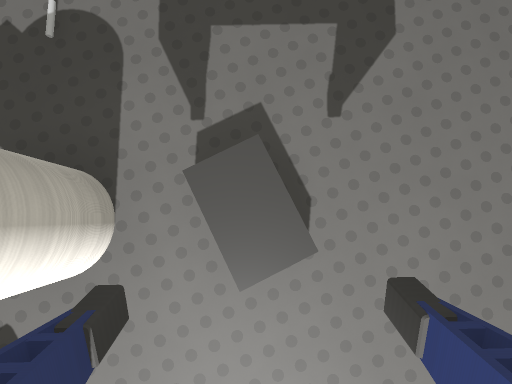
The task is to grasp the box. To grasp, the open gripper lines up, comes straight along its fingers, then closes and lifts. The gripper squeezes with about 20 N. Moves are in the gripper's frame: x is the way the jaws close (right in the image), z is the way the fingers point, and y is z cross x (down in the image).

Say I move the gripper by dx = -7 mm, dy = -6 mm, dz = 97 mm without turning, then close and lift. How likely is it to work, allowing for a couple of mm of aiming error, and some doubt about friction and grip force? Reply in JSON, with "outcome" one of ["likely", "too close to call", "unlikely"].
{"outcome": "likely"}

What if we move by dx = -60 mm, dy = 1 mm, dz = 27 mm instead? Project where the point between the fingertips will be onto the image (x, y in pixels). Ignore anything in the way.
(118, 264)

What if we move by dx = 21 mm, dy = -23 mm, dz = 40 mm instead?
(298, 198)

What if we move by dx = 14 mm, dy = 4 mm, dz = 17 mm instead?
(289, 278)
